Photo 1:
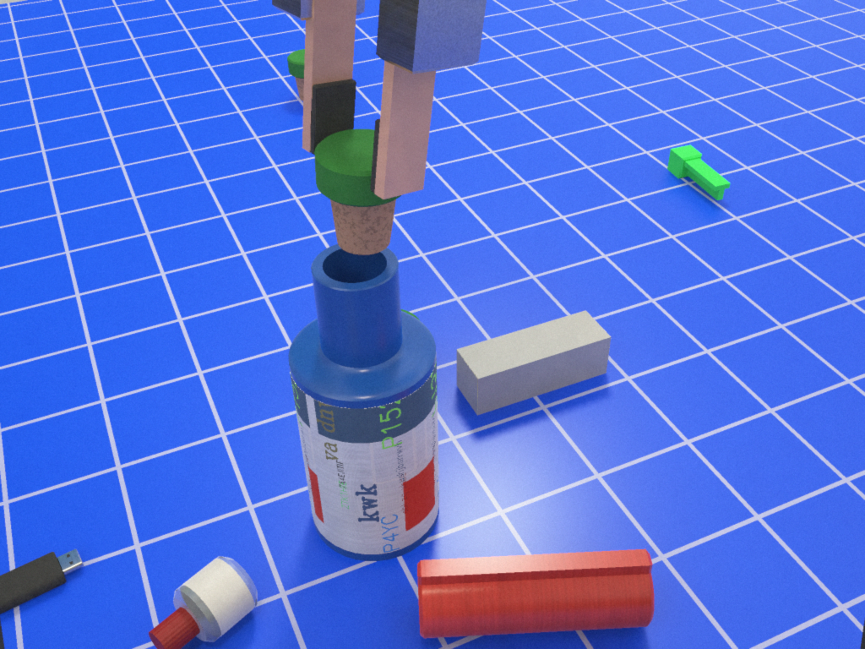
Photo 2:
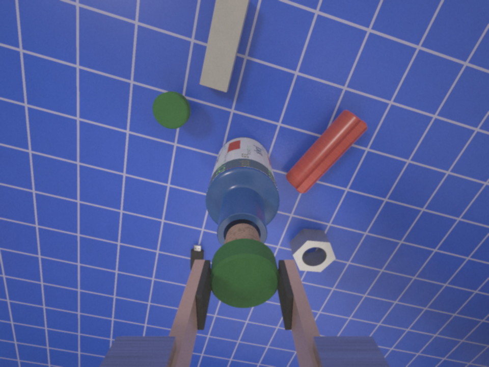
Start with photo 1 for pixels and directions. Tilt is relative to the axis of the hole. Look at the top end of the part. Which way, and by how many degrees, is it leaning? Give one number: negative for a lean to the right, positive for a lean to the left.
-3°
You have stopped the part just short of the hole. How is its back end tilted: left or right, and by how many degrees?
Right, 3°
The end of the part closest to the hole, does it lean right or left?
It leans left.
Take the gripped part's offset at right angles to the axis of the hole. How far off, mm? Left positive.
-3.2 mm
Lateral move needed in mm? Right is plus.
-3.2 mm
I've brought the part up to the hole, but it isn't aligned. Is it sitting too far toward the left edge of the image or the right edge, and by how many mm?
The right edge, 3.2 mm
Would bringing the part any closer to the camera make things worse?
No
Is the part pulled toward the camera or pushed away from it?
pushed
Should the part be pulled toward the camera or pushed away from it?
pulled
